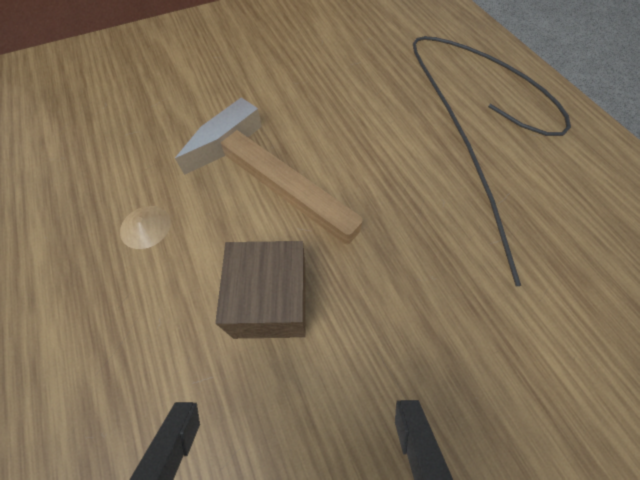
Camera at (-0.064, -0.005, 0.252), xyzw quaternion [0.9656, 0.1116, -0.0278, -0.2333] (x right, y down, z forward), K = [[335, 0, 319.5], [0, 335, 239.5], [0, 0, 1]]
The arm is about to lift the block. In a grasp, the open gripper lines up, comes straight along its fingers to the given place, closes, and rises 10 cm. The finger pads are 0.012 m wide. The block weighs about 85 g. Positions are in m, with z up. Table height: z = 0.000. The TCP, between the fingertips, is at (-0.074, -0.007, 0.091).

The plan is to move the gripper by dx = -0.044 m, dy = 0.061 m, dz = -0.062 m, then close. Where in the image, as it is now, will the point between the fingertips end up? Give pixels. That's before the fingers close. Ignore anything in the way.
(264, 298)

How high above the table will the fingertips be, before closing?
0.029 m

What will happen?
It's held firmly, and lifts cleanly.
